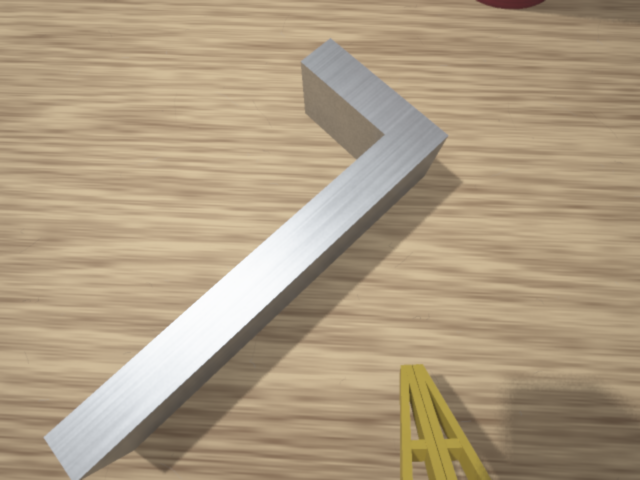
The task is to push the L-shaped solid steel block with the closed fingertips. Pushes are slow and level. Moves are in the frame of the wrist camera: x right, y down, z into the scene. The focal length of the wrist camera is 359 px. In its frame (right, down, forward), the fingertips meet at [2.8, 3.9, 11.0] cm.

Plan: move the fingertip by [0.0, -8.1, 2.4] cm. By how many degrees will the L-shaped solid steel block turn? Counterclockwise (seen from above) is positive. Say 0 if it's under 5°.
11

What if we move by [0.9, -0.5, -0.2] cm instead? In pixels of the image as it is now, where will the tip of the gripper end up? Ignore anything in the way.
[443, 355]

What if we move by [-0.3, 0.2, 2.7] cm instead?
[386, 349]
